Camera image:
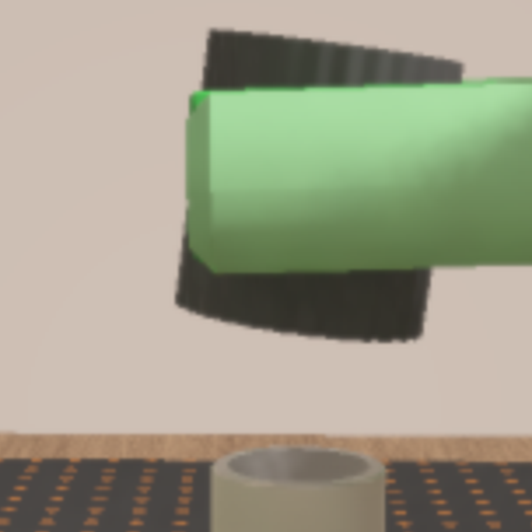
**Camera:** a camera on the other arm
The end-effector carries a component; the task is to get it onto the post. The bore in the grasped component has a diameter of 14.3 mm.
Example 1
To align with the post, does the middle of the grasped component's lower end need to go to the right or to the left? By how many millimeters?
0 mm

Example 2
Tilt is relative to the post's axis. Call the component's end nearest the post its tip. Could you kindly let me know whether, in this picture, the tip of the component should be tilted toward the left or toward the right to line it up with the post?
The tip should be tilted toward the right.

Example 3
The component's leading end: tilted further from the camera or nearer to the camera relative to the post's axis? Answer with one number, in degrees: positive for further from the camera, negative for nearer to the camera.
-1

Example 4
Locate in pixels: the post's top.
(298, 464)

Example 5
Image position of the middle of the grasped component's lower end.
(298, 318)

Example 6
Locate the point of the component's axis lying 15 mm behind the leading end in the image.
(325, 120)

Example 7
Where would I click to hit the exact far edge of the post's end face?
(299, 445)

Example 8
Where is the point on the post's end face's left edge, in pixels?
(212, 463)

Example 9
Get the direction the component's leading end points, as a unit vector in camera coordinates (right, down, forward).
[-0.13, 0.97, 0.20]

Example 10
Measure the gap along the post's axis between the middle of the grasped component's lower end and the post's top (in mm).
11

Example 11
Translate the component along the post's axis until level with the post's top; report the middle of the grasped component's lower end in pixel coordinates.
(296, 464)

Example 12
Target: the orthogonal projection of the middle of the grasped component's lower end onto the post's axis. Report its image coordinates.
(300, 318)
